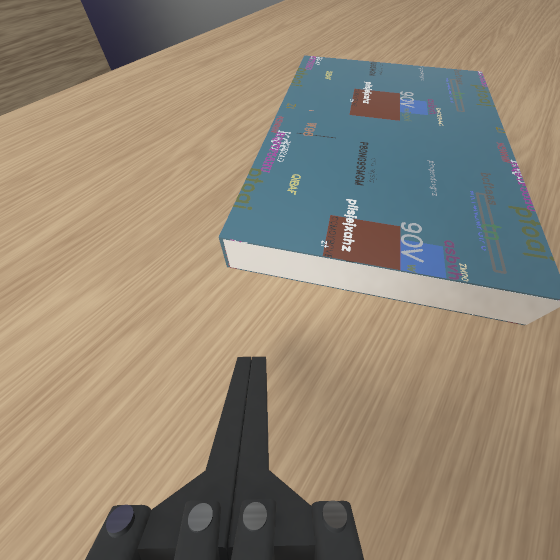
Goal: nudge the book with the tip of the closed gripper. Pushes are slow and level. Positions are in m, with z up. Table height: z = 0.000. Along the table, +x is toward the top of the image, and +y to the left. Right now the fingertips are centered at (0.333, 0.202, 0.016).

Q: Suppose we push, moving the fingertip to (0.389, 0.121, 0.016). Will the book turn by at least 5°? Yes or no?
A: Yes

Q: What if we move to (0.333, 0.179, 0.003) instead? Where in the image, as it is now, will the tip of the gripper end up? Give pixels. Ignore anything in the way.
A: (310, 376)

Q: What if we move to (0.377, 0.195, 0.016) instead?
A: (273, 271)
